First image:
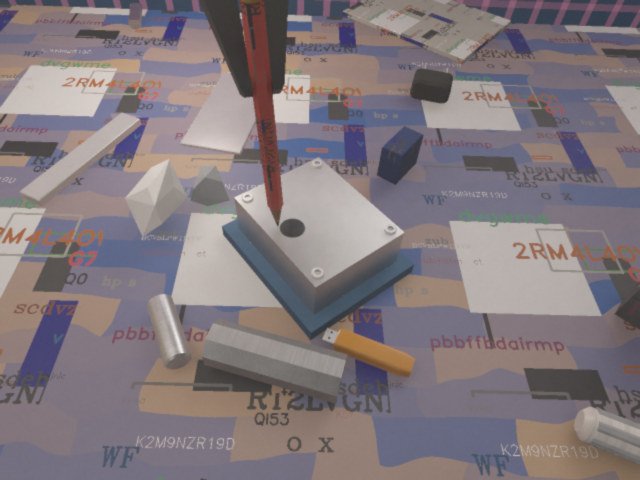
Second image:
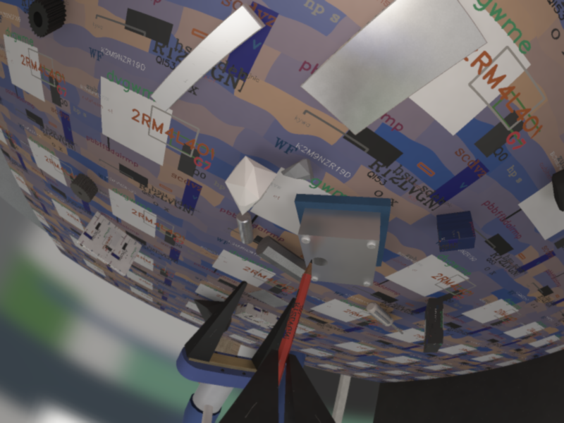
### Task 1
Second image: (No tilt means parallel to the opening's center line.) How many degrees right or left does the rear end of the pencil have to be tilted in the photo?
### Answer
3° right.

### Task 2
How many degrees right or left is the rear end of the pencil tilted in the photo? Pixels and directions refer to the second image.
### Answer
3° left.

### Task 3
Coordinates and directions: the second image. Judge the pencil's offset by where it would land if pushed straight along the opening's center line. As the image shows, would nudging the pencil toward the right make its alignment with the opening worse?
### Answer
No

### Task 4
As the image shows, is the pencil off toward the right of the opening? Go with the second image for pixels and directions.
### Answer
No

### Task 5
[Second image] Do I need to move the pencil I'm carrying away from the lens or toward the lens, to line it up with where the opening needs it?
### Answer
I need to move it away from the lens.
